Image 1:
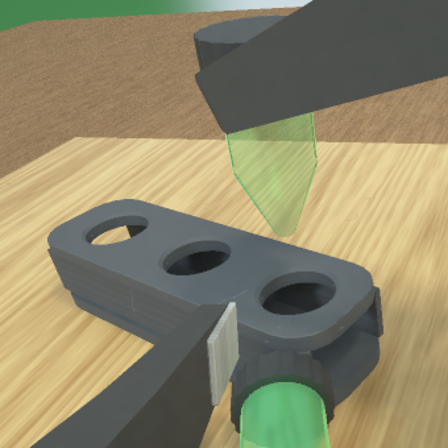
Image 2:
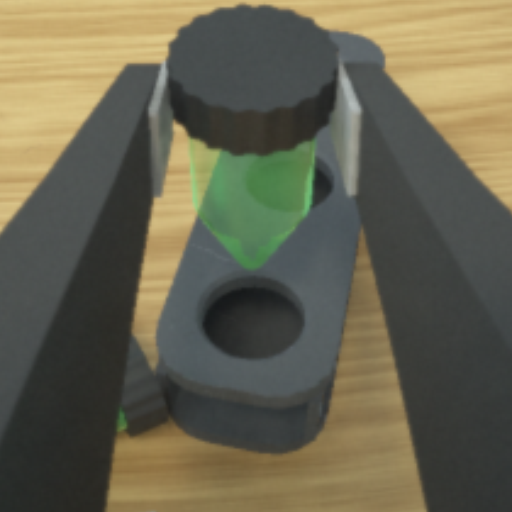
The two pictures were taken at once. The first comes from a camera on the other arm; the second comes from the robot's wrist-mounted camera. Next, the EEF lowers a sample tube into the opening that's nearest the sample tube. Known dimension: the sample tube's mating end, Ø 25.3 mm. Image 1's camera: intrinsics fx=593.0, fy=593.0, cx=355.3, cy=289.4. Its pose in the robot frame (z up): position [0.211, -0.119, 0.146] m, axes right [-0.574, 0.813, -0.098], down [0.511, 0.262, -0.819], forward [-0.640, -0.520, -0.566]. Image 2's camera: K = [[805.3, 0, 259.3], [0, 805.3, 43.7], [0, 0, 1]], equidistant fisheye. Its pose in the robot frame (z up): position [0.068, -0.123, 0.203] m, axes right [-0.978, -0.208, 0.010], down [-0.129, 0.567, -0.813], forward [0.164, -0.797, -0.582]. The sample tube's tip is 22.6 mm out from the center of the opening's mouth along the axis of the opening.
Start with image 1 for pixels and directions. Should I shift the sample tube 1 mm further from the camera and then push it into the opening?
Yes. It's already straight, so go ahead.
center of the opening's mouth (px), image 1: [296, 289]
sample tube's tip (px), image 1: [285, 232]
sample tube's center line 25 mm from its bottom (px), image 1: [274, 158]
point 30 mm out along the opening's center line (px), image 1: [282, 210]
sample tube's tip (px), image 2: [251, 258]
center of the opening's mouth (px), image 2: [253, 313]
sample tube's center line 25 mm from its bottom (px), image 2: [251, 187]
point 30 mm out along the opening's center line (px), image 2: [253, 237]
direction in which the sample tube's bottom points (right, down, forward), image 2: [-0.01, 0.79, 0.61]
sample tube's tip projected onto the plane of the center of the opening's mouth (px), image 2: [251, 313]
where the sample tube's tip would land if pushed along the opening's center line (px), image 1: [296, 290]

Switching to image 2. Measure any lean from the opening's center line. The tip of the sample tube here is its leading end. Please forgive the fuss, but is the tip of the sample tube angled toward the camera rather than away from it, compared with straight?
No
